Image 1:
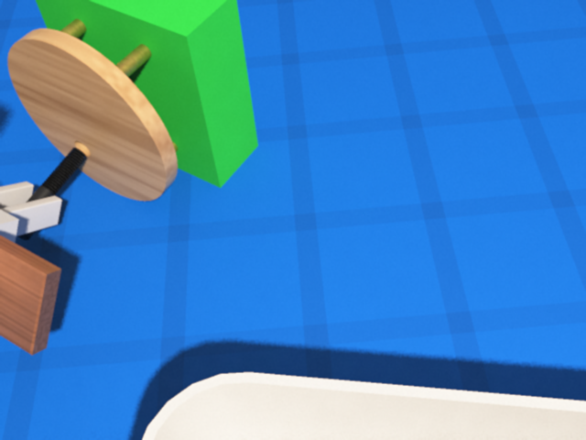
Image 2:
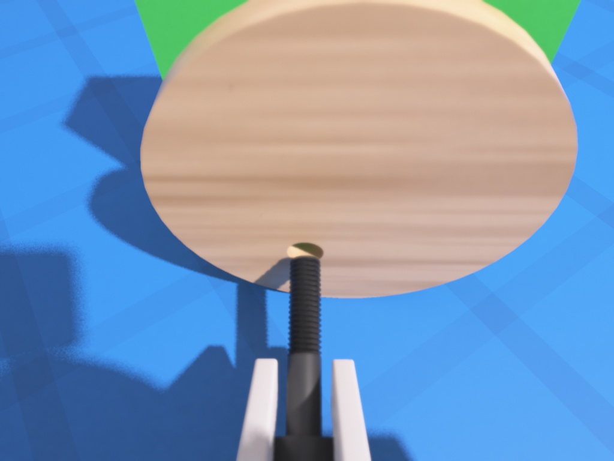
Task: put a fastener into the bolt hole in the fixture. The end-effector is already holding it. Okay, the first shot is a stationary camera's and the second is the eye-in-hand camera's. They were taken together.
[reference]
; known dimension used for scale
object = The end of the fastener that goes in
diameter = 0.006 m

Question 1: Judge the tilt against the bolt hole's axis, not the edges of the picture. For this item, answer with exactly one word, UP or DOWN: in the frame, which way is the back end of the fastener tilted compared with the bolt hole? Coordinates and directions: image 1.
DOWN
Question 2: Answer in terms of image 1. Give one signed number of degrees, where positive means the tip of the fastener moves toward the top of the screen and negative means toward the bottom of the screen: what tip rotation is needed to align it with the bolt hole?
-6
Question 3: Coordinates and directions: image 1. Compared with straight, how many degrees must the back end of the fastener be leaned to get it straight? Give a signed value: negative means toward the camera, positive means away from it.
-4°
